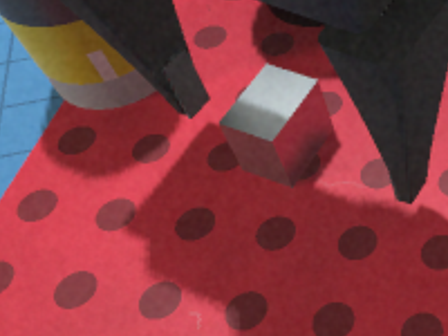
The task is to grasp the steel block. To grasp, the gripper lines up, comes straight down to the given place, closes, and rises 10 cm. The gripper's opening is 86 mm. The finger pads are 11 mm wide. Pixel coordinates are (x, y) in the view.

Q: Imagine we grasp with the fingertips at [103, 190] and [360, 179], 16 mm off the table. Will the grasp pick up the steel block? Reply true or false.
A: false
